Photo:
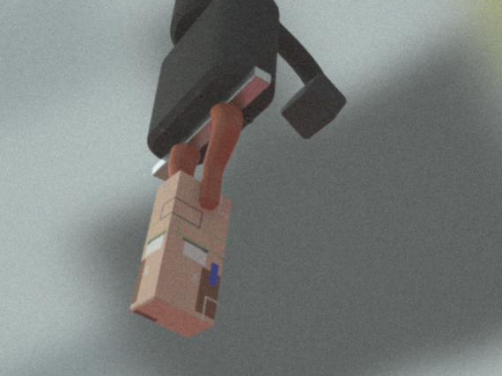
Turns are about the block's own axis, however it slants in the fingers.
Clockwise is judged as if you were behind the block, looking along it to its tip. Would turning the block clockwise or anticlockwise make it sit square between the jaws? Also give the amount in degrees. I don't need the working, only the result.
6° clockwise
